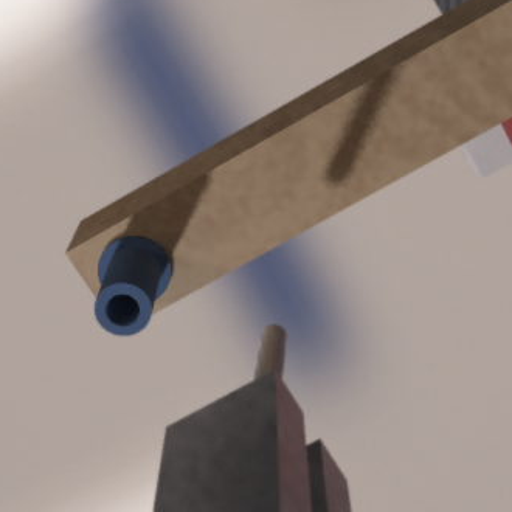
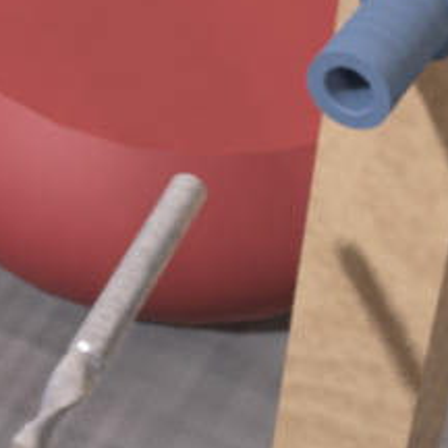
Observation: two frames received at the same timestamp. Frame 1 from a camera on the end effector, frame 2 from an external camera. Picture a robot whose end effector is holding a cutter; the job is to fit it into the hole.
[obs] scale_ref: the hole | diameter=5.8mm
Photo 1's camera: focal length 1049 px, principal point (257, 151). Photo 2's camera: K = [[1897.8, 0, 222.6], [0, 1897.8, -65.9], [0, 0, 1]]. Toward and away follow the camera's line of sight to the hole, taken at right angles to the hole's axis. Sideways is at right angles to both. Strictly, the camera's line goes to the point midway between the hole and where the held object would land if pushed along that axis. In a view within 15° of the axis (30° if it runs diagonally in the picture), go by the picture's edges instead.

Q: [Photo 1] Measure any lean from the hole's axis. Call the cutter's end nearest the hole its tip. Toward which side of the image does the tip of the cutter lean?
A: Right

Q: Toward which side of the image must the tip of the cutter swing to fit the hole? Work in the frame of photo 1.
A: Left

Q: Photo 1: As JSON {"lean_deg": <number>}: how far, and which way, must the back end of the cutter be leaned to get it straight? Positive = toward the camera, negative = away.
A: {"lean_deg": -6}

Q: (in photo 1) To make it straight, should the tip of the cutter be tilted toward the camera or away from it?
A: The tip should be tilted 6° toward the camera.

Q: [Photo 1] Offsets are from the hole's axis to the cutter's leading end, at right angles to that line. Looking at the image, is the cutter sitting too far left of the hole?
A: No

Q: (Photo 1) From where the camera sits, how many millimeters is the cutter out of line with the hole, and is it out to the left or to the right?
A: 27 mm, to the right

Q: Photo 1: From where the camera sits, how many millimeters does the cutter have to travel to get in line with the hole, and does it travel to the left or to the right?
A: 27 mm, to the left
